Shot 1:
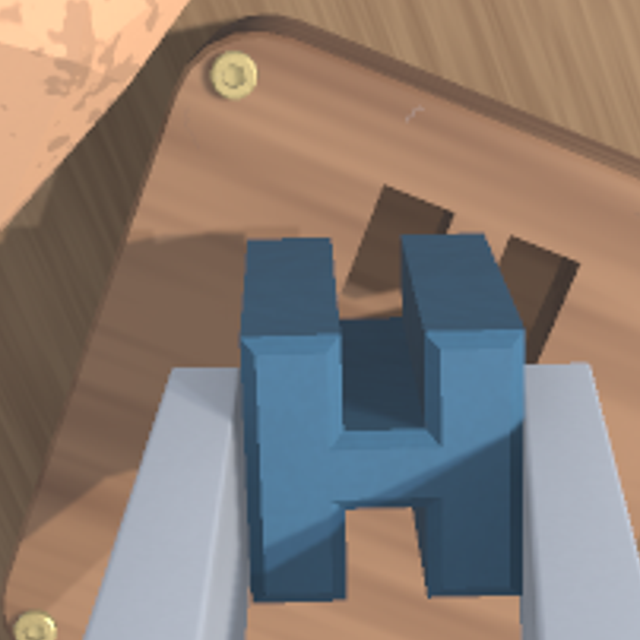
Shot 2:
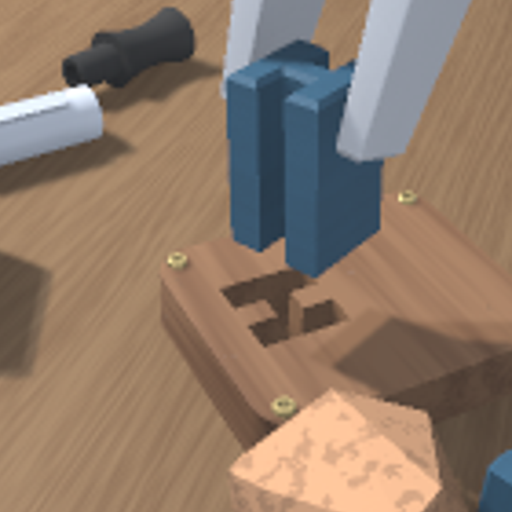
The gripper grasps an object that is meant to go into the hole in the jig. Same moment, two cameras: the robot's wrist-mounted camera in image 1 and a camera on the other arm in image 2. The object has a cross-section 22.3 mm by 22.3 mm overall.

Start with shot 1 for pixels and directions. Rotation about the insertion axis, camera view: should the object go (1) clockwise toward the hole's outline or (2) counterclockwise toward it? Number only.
1

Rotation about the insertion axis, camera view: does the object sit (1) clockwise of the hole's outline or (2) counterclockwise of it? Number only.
2

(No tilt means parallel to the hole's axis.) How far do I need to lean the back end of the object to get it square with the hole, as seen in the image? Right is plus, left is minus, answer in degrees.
-3.7°

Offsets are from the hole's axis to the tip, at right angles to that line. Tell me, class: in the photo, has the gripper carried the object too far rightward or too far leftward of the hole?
It has carried it too far leftward.

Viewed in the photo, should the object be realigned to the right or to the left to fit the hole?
Right

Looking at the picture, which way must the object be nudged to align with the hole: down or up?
Down

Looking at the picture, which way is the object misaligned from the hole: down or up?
Up
